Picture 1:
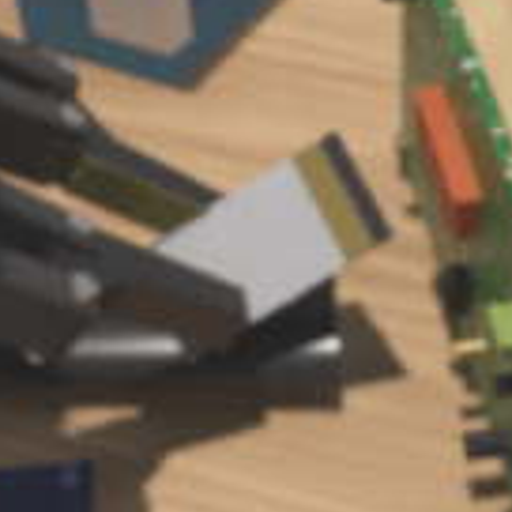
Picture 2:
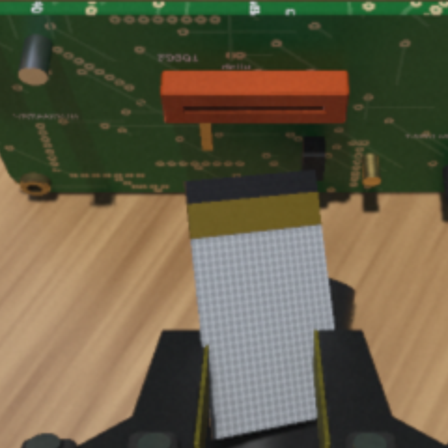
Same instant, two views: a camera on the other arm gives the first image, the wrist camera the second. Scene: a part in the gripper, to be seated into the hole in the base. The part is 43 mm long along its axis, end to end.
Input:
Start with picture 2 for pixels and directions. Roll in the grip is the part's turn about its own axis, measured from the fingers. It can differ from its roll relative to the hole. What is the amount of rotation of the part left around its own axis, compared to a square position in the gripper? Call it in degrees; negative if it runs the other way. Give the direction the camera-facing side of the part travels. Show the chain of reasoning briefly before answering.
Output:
Across its leading end, its midline runs from (185, 181) to (313, 170)
Square in the fingers, that would run from (182, 183) to (319, 167)
So it's rolled about 22° right
Final answer: -22
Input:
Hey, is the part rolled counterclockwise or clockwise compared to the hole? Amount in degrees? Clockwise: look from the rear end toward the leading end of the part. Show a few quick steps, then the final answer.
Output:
Across its leading end, its midline runs from (185, 181) to (313, 170)
Matched to the hole, that would run from (182, 183) to (319, 167)
So it's rolled about 20° clockwise
Final answer: 20° clockwise
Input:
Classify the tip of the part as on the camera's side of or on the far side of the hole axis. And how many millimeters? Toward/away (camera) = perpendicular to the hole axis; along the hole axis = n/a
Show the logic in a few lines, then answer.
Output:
Picture 2: leading end at (251, 175), hole at (254, 109)
Picture 1: leading end at (365, 181), hole at (432, 162)
Let g be the gap along the axis, d the offset away from picture 2's camera, and s the offset to the right in picture 2
s ≈ -0.6 mm
In picture 2 it looks 11.7 mm out along the axis: 0.82 g + 0.57 d = 11.7
In picture 1 it looks 1.9 mm across the axis (down is positive): 0.77 d + 0.64 s = 1.9
Solving: g = 12.2 mm, d = 3.0 mm
Final answer: 3.0 mm to the far side
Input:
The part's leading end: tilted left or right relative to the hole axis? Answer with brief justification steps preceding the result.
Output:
Leading end at (251, 175)
30 mm back along its center line: (271, 347)
If it were straight, that would be at (250, 338)
The difference has a component of 21.8 px right
At about 6.03 px/mm, that's 21.8 / 6.03 = 3.6 mm
Its rear end leans asin(3.6 / 30) = 7° that way, so its leading end points left
Final answer: left
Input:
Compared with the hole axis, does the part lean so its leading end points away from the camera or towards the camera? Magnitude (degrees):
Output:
26° towards
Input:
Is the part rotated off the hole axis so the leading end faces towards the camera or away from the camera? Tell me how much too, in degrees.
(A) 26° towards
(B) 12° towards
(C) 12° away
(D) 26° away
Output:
A
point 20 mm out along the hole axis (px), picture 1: (322, 176)
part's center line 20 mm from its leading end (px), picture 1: (271, 238)
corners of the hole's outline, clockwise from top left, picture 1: (418, 117), (447, 204), (447, 210), (417, 124)
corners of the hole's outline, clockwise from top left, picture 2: (184, 107), (324, 107), (324, 111), (185, 112)
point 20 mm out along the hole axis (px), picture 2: (254, 206)
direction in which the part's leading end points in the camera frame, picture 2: [-0.12, -0.99, 0.11]
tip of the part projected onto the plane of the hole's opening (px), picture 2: (251, 118)
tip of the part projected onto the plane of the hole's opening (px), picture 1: (431, 173)
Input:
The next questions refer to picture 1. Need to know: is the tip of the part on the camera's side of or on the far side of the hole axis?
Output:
far side
